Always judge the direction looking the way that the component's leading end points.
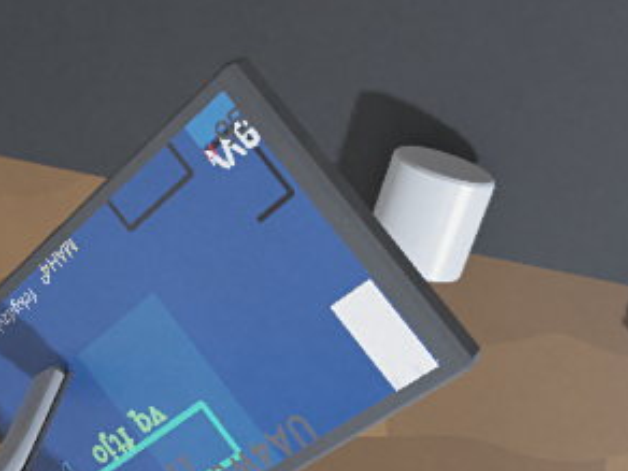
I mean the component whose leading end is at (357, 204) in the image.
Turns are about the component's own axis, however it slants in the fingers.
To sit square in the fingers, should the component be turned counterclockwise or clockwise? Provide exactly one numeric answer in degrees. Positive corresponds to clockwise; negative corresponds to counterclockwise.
28.0
